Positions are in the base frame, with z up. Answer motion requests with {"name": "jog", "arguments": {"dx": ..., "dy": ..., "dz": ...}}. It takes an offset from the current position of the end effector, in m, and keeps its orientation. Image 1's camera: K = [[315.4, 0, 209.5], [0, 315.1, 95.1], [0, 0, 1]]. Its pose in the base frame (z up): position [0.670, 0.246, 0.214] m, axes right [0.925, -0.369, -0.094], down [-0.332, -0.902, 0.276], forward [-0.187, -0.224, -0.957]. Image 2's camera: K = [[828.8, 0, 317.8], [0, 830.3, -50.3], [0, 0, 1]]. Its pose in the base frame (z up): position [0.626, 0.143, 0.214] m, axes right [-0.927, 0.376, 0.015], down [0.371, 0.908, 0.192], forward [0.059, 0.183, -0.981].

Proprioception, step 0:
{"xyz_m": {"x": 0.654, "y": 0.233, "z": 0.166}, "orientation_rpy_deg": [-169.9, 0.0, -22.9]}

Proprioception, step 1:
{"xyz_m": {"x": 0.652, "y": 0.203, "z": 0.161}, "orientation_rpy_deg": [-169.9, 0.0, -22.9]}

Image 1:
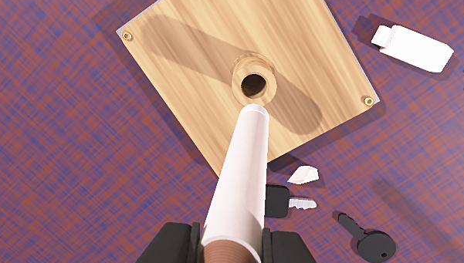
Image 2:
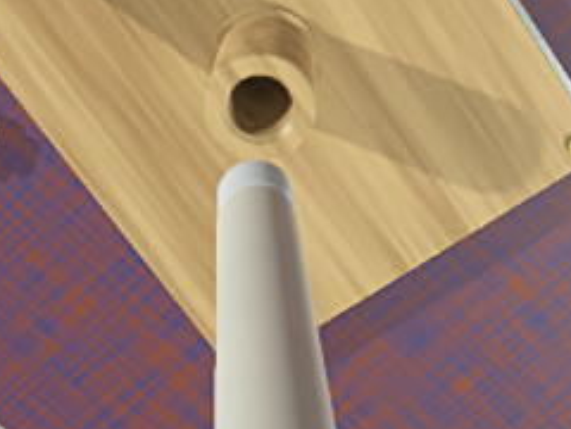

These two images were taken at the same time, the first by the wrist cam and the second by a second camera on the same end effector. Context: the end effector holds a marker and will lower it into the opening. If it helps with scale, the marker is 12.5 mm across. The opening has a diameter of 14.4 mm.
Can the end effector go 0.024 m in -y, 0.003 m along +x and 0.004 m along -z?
{"name": "jog", "arguments": {"dx": 0.003, "dy": -0.024, "dz": -0.004}}
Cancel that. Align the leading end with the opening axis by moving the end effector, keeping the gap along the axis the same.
{"name": "jog", "arguments": {"dx": 0.002, "dy": 0.001, "dz": 0.000}}
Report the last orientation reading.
[-169.9, 0.0, -22.9]
